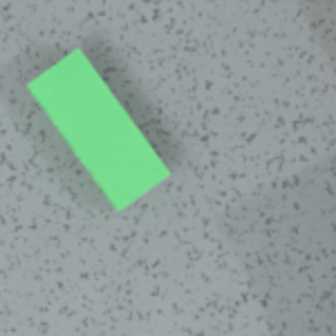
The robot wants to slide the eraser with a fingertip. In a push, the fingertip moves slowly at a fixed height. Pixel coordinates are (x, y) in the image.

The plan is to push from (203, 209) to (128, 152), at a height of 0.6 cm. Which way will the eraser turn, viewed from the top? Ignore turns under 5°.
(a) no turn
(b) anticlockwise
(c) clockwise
a
